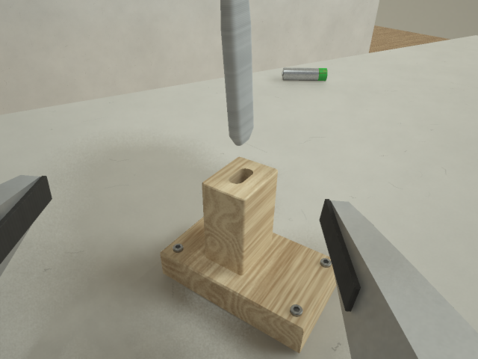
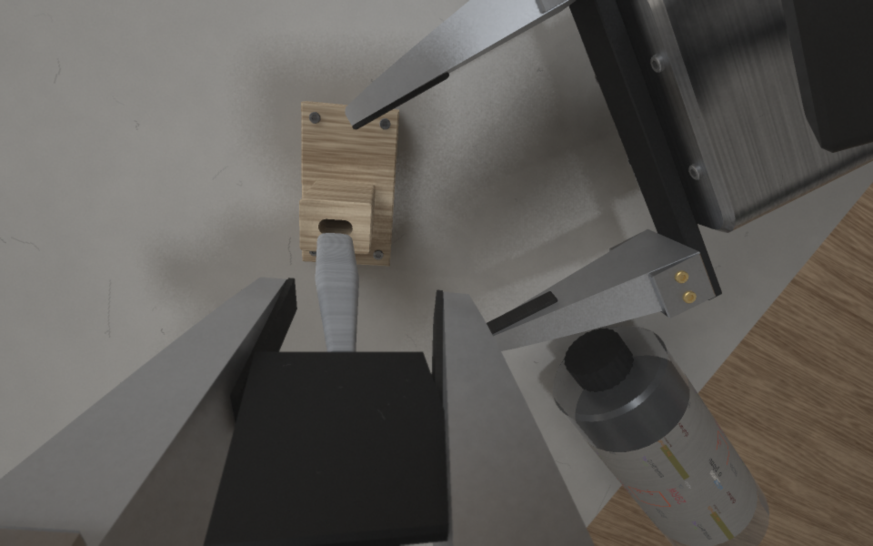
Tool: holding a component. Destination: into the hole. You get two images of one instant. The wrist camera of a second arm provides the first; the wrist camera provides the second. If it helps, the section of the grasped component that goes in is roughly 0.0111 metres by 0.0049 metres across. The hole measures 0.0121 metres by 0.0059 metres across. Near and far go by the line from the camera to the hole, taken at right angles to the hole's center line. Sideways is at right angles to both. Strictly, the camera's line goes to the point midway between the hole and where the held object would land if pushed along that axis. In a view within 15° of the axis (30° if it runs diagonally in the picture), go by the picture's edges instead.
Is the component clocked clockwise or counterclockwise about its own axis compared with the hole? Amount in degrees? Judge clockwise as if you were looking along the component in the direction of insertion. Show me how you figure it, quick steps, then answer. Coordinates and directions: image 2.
Across its leading end, its midline runs from (324, 236) to (345, 238)
Matched to the hole, that would run from (324, 237) to (345, 237)
So it's rolled about 2° clockwise
Answer: clockwise, 2°

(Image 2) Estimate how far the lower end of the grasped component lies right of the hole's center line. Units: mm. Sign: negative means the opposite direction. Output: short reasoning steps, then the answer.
Leading end at (334, 237), hole at (335, 227)
Gap along the axis ≈ 15.4 mm
Pushed straight in, it lands at (339, 225)
Its miss has a component of 2.9 px right
Scale that way ≈ 2.88 px/mm
Offset = 2.9 / 2.88 = 1.0 mm
Answer: +1.0

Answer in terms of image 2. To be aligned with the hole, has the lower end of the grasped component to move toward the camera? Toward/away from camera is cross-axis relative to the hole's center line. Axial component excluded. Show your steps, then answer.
Image 2: leading end at (334, 237), hole at (335, 227)
Image 1: leading end at (242, 141), hole at (241, 175)
Let g be the gap along the axis, d the offset away from image 2's camera, and s the offset to the right in image 2
s ≈ 1.0 mm
In image 2 it looks 3.1 mm out along the axis: 0.29 g + 0.96 d - 0.01 s = 3.1
In image 1 it looks 12.1 mm out along the axis: 0.85 g + 0.41 d - 0.33 s = 12.1
Solving: g = 15.3 mm, d = -1.4 mm
Answer: no

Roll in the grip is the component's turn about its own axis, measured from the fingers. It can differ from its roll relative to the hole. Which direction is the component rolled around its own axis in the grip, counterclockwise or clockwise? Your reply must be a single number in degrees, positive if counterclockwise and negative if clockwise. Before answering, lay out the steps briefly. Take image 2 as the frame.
Across its leading end, its midline runs from (324, 236) to (345, 238)
Square in the fingers, that would run from (324, 237) to (345, 237)
So it's rolled about 2° clockwise
Answer: -2

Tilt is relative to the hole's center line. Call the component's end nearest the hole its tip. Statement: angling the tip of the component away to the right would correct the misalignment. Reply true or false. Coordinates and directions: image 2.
true

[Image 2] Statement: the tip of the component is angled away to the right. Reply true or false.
false
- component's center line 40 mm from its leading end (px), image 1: (235, 18)
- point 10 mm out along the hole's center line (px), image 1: (241, 152)
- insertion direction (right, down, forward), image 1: [-0.01, 0.84, 0.54]
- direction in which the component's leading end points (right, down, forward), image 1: [0.05, 0.78, 0.62]
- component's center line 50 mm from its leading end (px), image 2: (338, 300)
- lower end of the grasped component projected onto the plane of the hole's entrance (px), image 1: (241, 178)
